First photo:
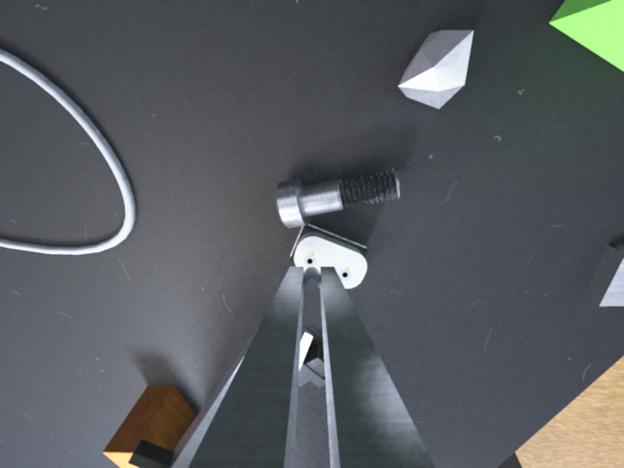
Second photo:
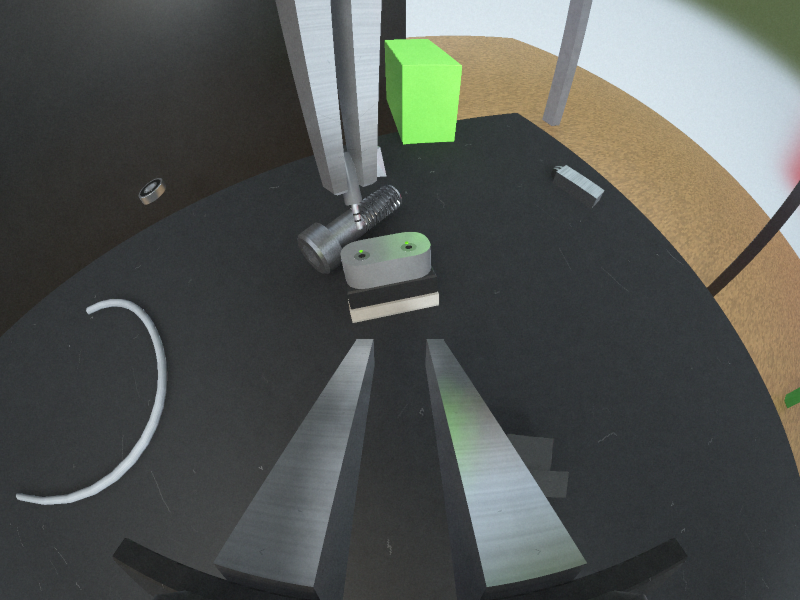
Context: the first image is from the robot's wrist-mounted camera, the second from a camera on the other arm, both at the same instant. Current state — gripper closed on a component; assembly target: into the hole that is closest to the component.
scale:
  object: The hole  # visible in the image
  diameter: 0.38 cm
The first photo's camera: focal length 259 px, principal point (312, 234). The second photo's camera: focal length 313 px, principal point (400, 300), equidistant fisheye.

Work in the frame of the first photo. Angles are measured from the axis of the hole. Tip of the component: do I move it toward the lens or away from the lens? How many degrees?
Toward the lens, 10°
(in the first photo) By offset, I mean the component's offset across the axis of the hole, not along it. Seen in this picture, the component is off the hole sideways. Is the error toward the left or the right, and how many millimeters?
Toward the right, 1.3 mm
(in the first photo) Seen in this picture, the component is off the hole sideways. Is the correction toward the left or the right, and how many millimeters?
Toward the left, 1.3 mm
